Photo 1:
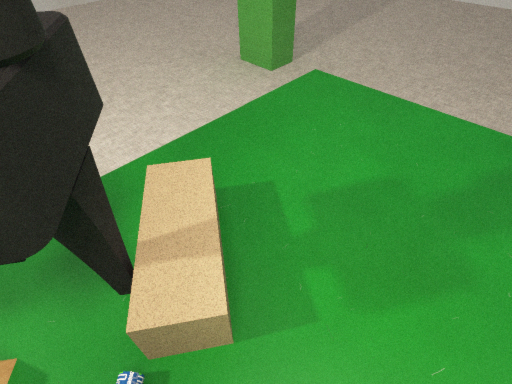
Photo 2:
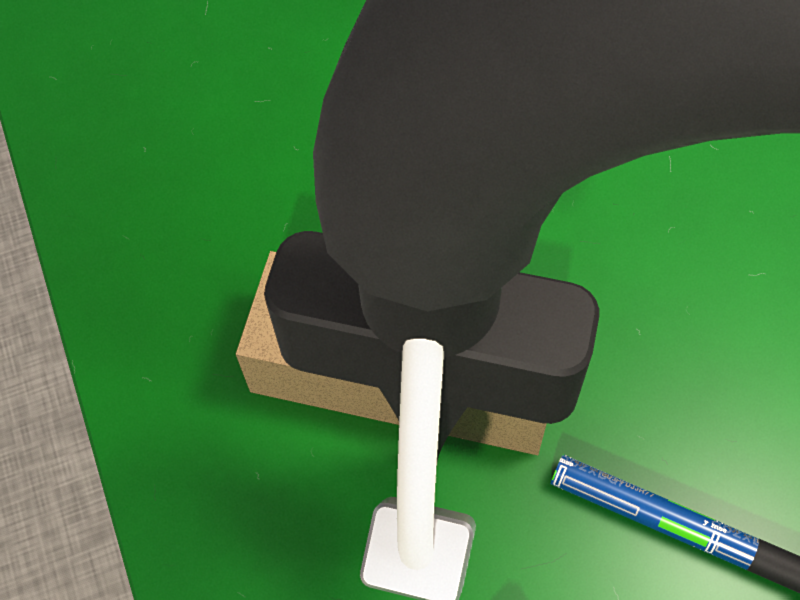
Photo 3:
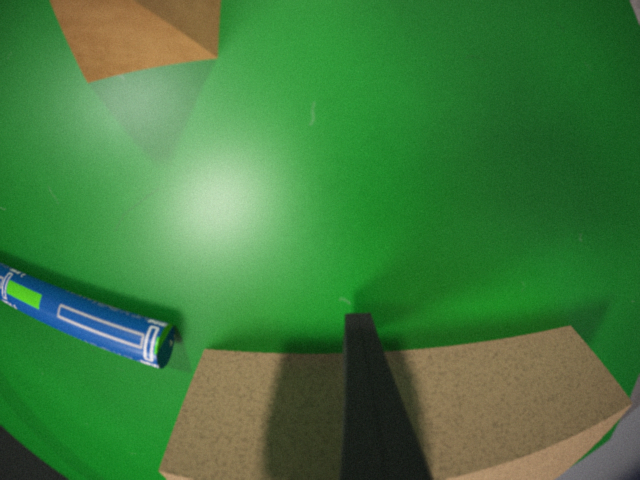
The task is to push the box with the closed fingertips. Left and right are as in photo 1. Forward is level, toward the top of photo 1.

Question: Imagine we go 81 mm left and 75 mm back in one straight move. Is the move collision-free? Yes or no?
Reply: No
